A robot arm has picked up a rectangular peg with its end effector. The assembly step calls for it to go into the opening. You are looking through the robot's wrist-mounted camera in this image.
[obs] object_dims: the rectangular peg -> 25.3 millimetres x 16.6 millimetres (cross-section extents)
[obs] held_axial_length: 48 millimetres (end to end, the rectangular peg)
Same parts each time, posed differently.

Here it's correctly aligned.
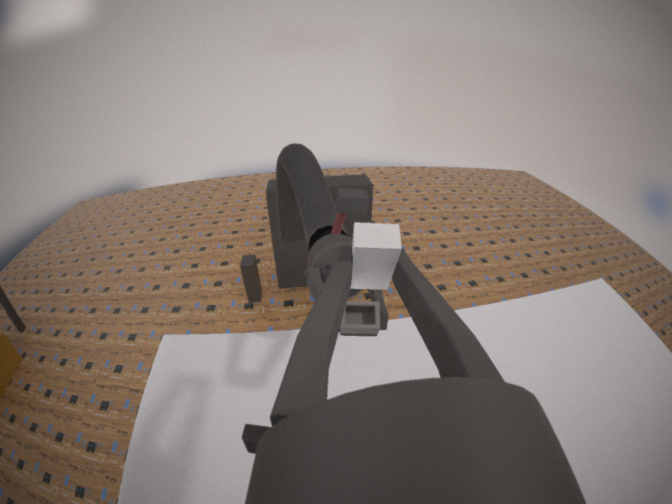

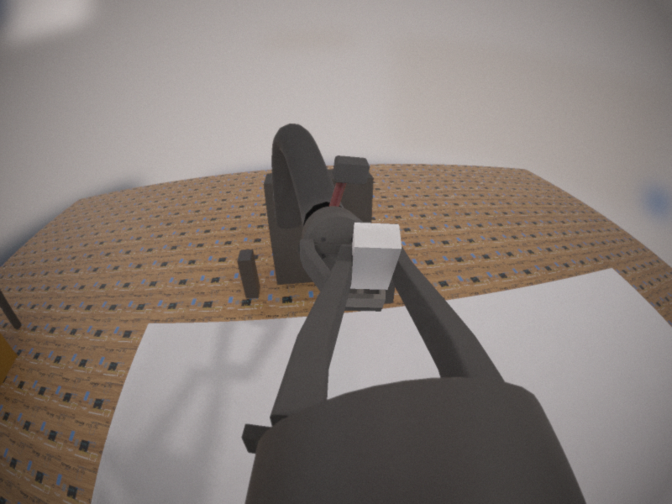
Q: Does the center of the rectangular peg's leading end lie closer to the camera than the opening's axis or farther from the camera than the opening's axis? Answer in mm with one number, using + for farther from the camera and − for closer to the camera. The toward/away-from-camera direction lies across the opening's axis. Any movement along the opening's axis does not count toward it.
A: -2
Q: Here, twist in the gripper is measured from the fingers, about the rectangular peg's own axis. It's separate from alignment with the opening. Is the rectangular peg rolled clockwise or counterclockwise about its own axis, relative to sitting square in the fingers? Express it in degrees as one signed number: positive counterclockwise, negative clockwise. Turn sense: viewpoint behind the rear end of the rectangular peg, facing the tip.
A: 0
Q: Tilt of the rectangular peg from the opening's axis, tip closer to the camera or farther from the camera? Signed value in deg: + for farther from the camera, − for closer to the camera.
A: 0
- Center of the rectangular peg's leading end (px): [368, 278]
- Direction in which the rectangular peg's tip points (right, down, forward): [-0.01, 0.56, 0.83]

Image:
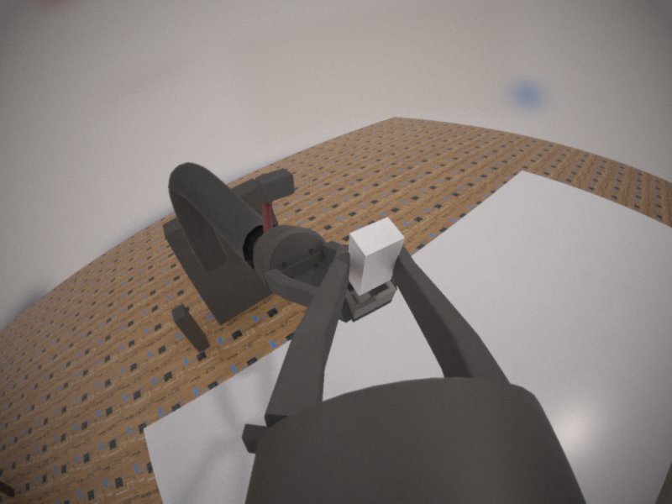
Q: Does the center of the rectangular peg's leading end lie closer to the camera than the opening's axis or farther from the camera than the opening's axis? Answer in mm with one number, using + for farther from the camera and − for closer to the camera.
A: 0
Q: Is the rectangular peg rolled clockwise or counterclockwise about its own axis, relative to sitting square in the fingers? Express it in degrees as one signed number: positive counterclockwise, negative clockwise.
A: 30
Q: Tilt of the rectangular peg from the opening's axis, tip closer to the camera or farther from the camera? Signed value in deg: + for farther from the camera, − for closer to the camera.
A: 0
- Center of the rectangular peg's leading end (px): [368, 278]
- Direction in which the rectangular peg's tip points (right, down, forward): [-0.01, 0.55, 0.83]

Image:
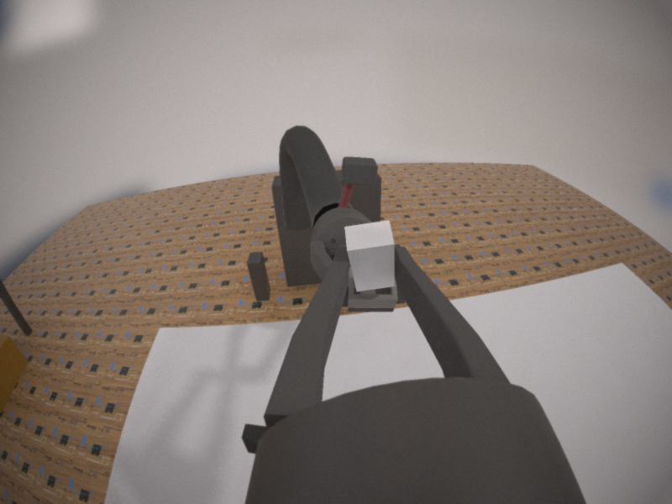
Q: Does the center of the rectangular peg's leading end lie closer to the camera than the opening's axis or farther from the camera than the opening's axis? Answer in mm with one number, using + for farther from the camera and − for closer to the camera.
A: -2
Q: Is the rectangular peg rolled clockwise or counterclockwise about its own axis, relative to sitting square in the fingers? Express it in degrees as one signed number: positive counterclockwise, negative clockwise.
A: 5
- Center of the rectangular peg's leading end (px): [373, 278]
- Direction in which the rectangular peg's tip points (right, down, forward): [0.17, 0.56, 0.81]

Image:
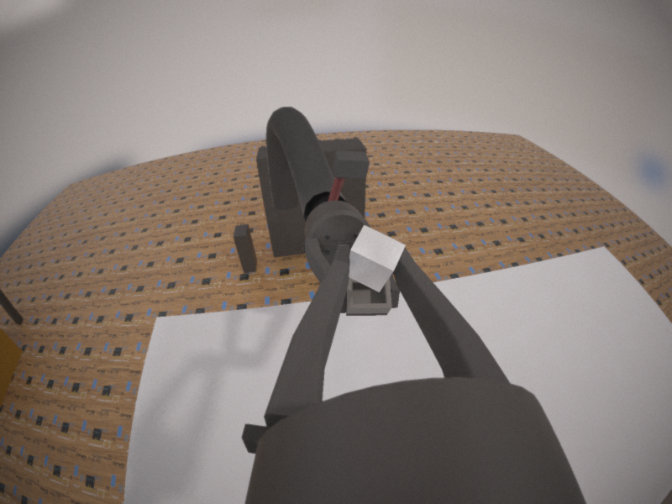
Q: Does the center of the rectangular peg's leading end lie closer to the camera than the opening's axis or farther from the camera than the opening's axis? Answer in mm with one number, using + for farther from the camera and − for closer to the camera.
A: 2
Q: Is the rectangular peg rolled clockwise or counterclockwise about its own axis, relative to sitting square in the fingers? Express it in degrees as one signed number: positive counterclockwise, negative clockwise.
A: -25
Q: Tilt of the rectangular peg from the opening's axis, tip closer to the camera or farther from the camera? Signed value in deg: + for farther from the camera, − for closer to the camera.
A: 6
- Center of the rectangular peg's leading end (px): [367, 273]
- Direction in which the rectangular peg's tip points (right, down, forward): [-0.02, 0.36, 0.93]
